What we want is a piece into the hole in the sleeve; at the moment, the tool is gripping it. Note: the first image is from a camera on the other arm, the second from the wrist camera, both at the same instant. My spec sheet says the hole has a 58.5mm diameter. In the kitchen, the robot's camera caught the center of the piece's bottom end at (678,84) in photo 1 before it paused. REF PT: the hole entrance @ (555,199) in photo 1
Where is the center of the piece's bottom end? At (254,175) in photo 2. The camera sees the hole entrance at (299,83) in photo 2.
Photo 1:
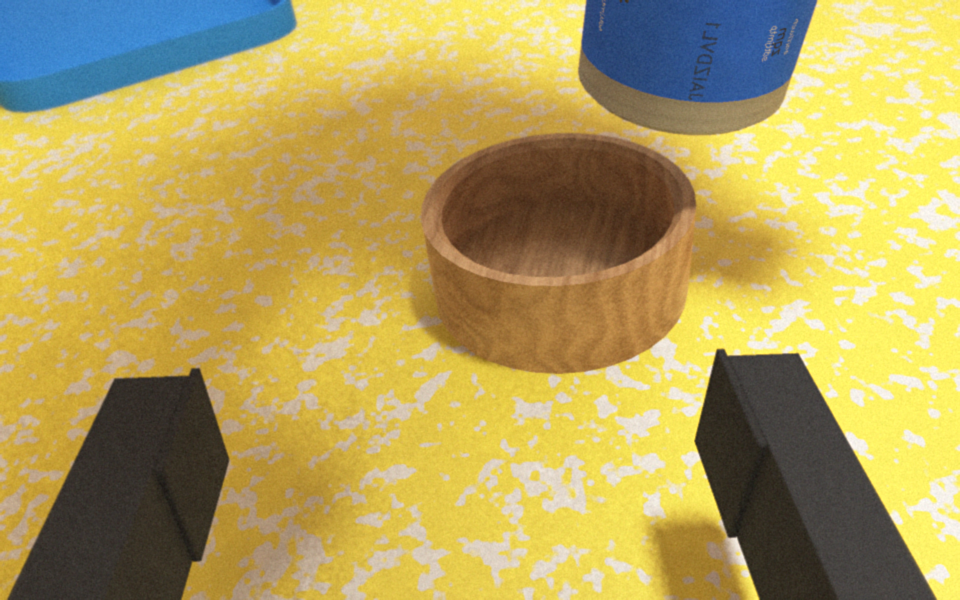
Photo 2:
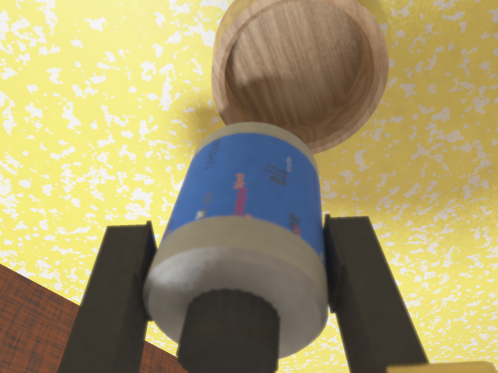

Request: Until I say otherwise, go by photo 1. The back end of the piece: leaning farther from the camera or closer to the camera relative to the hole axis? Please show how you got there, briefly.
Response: If it were straight, the piece would be seen about 65° from end-on
It's seen about 62° from end-on
Its back end leans 65 - 62 = 3° closer to the camera, so its leading end points farther from the camera
Answer: Closer

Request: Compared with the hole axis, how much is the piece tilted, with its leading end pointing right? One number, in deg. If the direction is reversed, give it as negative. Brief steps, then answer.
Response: Leading end at (678,84)
10 mm back along its center line: (686,45)
If it were straight, that would be at (681,44)
The difference has a component of 5.7 px right
At about 4.44 px/mm, that's 5.7 / 4.44 = 1.3 mm
Its back end leans asin(1.3 / 10) = 7° that way, so its leading end points left
Answer: -7

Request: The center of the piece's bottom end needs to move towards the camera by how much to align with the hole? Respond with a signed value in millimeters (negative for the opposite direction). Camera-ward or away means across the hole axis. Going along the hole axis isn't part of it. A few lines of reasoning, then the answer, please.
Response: Photo 1: leading end at (678,84), hole at (555,199)
Photo 2: leading end at (254,175), hole at (299,83)
Let g be the gap along the axis, d the offset away from photo 1's camera, and s the offset to the right in photo 1
s ≈ 29.3 mm
In photo 1 it looks 25.7 mm out along the axis: 0.84 g + 0.54 d - 0.05 s = 25.7
In photo 2 it looks 25.9 mm out along the axis: 0.42 g + 0.9 d + 0.08 s = 25.9
Solving: g = 22.2 mm, d = 15.8 mm
Answer: +15.8
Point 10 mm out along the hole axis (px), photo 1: (553,164)
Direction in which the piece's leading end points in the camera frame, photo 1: [-0.02, 0.71, 0.70]
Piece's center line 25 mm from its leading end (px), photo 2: (247,220)
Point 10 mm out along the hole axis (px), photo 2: (303,94)
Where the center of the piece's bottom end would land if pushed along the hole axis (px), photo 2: (251,145)
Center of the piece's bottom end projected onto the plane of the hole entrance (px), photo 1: (672,164)
